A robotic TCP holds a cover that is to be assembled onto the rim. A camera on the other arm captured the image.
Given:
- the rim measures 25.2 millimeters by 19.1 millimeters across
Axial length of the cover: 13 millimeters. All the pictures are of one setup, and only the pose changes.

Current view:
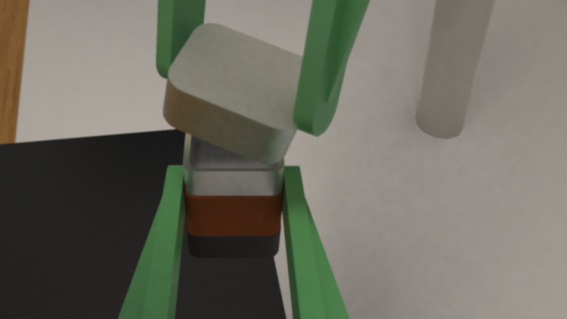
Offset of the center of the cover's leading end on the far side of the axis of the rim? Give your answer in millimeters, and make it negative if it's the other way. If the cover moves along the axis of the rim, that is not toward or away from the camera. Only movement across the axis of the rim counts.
-1.9
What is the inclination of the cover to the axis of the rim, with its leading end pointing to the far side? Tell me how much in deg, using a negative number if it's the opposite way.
8
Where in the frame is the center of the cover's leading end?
(234, 110)
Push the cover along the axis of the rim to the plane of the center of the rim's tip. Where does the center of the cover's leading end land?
(234, 149)
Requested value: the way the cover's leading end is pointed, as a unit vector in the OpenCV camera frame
[-0.20, 0.61, 0.76]
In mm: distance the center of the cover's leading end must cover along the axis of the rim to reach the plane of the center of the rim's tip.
13.1 mm

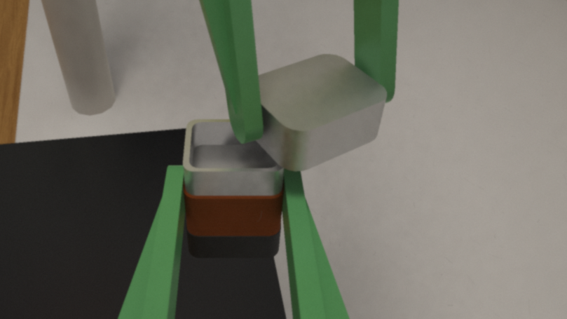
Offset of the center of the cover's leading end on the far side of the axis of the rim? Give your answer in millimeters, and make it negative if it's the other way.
5.8
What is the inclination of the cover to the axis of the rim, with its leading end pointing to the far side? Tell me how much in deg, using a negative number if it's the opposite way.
-3
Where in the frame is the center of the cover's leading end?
(310, 128)
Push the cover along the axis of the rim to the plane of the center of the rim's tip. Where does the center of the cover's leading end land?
(309, 133)
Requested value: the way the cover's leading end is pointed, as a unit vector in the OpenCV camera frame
[-0.01, 0.77, 0.64]
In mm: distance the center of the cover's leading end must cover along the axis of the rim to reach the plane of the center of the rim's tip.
1.8 mm

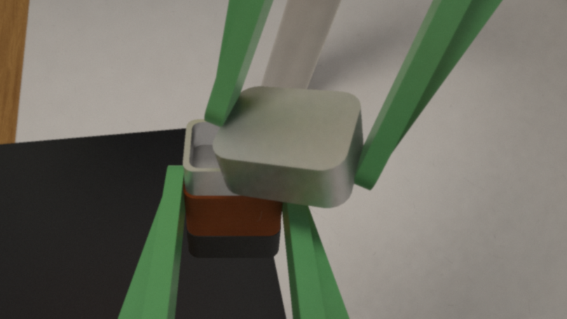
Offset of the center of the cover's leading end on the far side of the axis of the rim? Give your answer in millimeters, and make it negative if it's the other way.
-9.0
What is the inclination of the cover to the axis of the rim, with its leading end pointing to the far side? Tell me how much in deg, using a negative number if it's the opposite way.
2
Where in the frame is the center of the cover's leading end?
(294, 162)
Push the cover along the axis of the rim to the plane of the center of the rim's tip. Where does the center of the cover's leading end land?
(293, 173)
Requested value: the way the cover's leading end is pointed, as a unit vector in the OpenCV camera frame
[0.22, 0.71, 0.67]
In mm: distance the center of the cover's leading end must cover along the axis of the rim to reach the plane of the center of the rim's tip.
3.8 mm

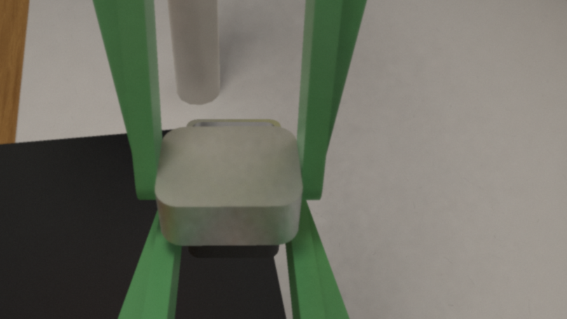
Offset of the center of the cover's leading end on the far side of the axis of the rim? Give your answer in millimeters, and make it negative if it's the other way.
-19.8
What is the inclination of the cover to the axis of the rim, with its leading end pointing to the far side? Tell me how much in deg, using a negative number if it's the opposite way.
-2
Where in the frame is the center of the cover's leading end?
(229, 202)
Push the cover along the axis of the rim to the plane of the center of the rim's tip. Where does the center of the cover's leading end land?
(229, 204)
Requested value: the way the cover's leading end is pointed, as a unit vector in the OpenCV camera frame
[0.01, 0.75, 0.66]
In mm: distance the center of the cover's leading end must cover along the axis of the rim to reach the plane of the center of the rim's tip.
0.6 mm

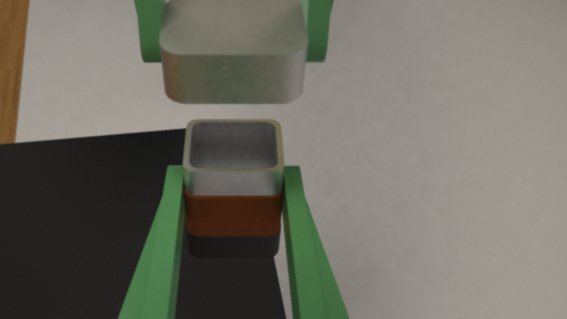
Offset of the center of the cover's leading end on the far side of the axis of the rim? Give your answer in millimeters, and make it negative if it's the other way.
0.0
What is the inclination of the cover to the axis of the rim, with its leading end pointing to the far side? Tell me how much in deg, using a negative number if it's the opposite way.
0
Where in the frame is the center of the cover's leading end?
(233, 71)
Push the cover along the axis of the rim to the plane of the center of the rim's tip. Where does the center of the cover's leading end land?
(233, 144)
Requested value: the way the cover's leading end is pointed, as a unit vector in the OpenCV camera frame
[0.00, 0.73, 0.68]
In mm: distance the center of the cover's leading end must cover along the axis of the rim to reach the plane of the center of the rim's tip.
23.2 mm

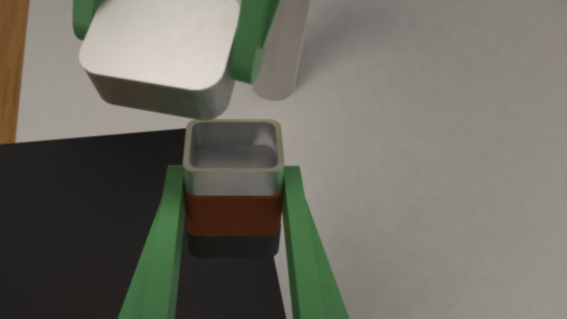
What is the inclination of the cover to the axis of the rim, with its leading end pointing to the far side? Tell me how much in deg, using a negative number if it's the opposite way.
20
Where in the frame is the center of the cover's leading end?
(171, 66)
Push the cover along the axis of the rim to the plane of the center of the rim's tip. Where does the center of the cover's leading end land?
(179, 145)
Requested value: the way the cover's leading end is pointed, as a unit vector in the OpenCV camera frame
[0.07, 0.45, 0.89]
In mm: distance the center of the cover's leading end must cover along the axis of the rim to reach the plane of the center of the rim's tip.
24.7 mm

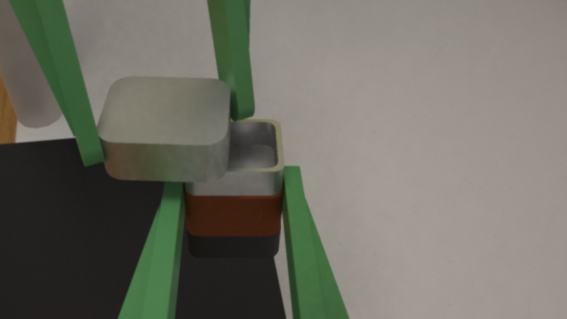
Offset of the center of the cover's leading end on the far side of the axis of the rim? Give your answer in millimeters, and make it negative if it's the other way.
0.0
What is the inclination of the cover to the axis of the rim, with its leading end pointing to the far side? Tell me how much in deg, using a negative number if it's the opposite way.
1
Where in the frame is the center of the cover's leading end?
(170, 146)
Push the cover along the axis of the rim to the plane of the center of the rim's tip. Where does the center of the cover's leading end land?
(170, 147)
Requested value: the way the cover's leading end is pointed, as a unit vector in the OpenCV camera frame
[0.00, 0.73, 0.69]
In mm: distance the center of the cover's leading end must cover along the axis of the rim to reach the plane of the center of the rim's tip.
0.6 mm
